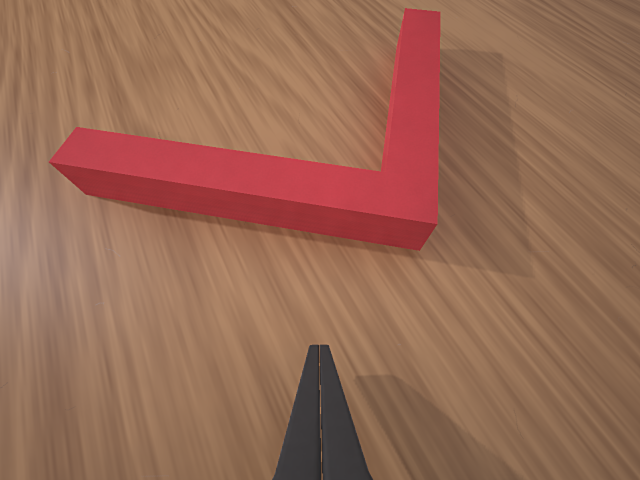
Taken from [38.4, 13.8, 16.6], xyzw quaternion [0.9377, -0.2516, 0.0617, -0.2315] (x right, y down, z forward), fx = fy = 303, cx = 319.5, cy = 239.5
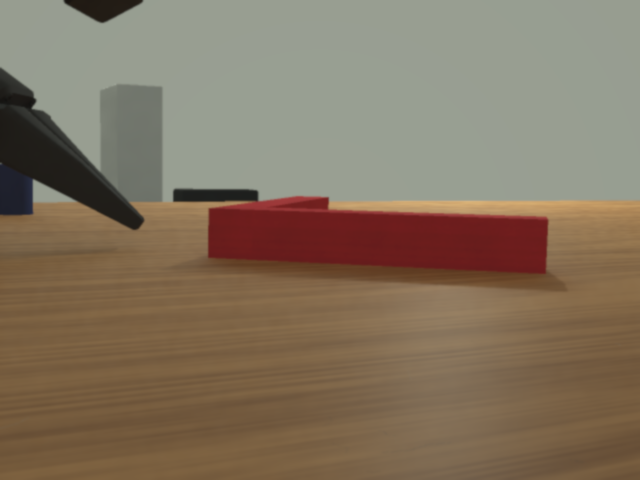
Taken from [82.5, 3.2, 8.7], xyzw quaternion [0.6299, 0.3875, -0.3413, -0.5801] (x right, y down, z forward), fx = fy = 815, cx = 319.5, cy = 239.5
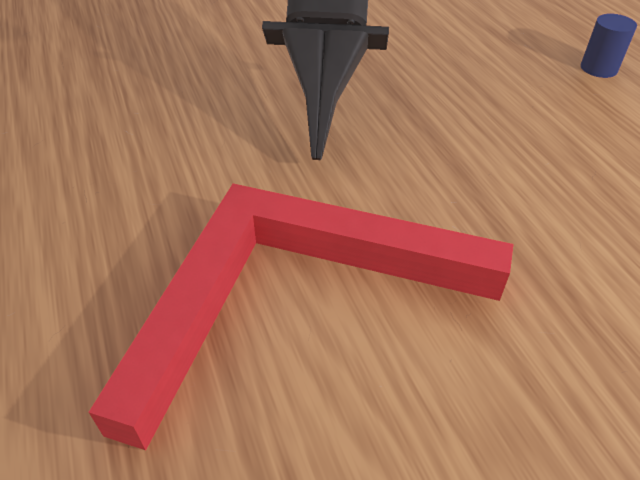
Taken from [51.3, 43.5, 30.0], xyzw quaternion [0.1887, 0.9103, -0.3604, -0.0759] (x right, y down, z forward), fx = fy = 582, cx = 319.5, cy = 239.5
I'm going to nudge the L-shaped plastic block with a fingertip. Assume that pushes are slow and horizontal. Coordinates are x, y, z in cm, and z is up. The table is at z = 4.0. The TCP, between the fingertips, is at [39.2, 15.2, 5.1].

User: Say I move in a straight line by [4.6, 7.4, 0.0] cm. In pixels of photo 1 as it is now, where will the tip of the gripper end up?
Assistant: [323, 163]

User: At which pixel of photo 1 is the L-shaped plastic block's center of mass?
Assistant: [327, 143]

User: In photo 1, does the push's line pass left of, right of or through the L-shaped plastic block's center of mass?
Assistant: Through it

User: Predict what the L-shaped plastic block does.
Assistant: It slides along with almost no turn.

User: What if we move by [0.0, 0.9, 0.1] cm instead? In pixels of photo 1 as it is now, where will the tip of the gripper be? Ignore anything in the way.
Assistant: [306, 326]
